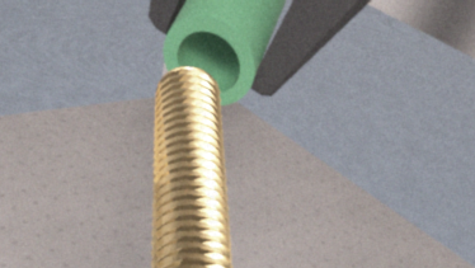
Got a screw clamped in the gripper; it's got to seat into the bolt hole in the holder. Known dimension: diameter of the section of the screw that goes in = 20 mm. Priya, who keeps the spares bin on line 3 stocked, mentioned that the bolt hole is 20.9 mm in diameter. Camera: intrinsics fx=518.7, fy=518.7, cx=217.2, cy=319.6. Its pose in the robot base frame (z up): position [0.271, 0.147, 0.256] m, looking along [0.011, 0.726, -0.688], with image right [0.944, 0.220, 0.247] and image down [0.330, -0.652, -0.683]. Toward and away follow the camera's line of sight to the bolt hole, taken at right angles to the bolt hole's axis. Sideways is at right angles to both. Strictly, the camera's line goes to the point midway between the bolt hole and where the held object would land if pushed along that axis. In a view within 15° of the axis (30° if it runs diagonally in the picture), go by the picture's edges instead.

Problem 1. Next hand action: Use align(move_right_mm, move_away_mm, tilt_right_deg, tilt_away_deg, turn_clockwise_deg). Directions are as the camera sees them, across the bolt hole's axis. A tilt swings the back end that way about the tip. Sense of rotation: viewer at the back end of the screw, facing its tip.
align(1.6, -1.2, -17, 8, 0)
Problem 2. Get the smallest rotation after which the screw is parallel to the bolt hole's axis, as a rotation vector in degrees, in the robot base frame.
[3, 6, -18]
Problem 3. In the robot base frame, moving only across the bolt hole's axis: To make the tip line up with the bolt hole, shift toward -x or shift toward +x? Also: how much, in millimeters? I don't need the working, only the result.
1.8 mm +x
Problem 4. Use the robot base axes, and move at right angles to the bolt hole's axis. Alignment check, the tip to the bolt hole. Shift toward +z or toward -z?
+z
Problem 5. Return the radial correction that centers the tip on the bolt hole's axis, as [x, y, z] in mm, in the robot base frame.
[1.8, -0.2, 0.7]
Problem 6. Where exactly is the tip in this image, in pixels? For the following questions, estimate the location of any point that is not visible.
(187, 94)
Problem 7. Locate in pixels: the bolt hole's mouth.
(208, 63)
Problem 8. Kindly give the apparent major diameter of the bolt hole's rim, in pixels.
68
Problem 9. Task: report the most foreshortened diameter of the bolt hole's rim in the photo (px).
55
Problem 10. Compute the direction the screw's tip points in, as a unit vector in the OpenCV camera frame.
[-0.05, -0.87, 0.49]
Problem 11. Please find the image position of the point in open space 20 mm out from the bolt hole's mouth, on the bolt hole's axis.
(188, 103)
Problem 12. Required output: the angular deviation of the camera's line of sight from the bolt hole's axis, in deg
38
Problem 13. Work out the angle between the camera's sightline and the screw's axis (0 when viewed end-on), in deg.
37
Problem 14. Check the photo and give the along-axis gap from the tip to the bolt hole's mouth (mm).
15.3
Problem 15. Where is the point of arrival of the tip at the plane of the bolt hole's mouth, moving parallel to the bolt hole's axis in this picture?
(202, 64)
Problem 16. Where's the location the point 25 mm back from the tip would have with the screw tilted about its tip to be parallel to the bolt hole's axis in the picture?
(159, 149)
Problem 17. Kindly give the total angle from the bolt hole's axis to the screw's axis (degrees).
19
